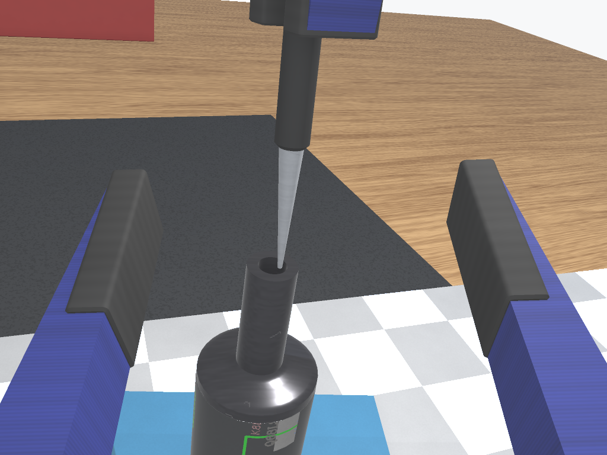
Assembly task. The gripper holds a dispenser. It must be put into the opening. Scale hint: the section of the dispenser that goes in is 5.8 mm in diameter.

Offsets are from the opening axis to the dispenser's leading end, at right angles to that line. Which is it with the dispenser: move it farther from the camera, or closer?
Move it farther from the camera, 3.3 mm.

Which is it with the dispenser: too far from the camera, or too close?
Too close to the camera, 3.3 mm.

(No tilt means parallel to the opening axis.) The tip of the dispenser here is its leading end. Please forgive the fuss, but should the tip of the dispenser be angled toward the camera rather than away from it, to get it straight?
No

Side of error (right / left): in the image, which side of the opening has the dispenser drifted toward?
Right

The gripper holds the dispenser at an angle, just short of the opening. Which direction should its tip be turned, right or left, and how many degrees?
Left, 3 degrees
